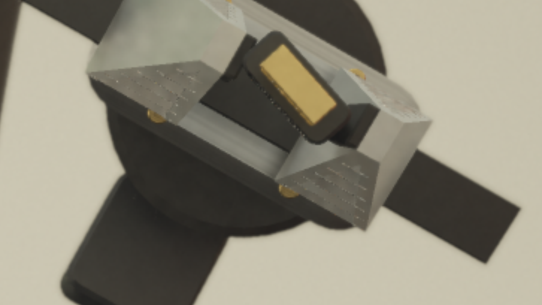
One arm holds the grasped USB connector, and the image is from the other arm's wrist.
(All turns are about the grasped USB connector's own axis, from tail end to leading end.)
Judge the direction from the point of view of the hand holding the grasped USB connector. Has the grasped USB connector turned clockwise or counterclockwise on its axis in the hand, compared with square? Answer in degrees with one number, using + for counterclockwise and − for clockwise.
18
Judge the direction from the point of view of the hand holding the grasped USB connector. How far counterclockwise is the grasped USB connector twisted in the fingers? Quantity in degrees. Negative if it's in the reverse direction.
18
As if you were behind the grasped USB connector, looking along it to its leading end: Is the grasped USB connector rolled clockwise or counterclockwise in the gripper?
counterclockwise
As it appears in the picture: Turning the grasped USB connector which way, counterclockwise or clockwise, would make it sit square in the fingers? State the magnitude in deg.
counterclockwise, 18°
